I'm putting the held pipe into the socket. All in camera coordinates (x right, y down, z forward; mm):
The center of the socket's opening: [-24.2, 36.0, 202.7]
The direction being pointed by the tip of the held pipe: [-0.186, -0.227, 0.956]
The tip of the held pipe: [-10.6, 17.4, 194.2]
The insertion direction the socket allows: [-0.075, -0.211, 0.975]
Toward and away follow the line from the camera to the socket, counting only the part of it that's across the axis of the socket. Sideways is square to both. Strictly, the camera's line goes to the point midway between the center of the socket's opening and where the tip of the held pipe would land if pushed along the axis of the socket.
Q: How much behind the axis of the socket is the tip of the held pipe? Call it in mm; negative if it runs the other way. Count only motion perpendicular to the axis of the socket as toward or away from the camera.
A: -20.5
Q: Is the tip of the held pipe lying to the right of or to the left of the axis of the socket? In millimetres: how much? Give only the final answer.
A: 12.3 mm right
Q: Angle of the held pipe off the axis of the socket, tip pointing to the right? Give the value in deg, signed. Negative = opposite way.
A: -6
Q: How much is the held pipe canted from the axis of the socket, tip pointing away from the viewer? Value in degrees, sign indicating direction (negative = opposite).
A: -1
